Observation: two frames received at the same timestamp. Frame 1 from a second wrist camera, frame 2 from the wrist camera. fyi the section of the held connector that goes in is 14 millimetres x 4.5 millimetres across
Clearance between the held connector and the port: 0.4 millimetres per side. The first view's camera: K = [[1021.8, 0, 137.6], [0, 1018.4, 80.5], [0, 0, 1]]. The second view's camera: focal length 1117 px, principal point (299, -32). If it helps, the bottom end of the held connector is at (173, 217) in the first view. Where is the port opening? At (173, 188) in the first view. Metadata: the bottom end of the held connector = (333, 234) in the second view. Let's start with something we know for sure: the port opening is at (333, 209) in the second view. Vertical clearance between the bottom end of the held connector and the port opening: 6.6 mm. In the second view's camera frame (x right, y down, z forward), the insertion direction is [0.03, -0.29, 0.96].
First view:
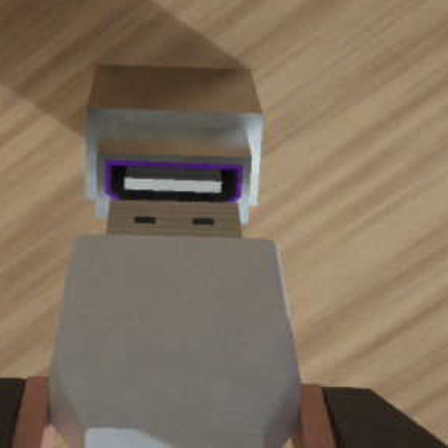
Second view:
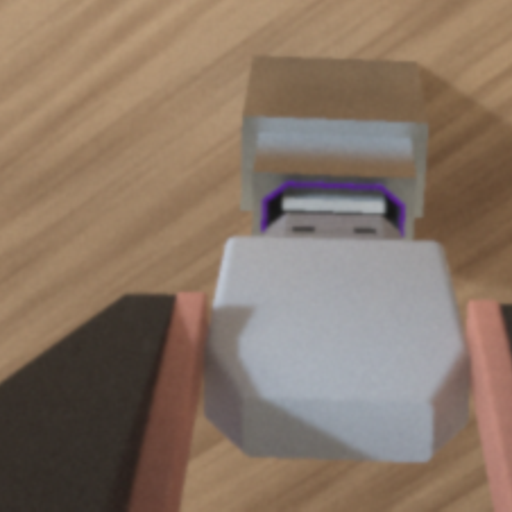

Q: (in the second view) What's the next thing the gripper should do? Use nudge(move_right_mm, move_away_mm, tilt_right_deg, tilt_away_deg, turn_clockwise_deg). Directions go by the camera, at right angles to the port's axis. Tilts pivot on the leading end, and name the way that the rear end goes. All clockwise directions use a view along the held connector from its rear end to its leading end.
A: nudge(0.0, 0.8, 0, 7, 1)

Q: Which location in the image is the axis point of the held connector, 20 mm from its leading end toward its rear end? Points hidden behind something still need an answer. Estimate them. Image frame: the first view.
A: (173, 331)

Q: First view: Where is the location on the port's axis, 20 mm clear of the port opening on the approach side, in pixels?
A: (174, 267)

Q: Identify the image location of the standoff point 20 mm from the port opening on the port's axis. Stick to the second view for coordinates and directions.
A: (333, 316)

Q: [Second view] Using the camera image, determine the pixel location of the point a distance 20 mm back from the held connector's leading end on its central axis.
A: (335, 327)

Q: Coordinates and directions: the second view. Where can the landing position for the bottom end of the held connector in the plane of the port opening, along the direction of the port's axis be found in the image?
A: (333, 203)

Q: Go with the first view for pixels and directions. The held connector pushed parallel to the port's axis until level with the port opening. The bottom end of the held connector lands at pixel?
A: (173, 194)
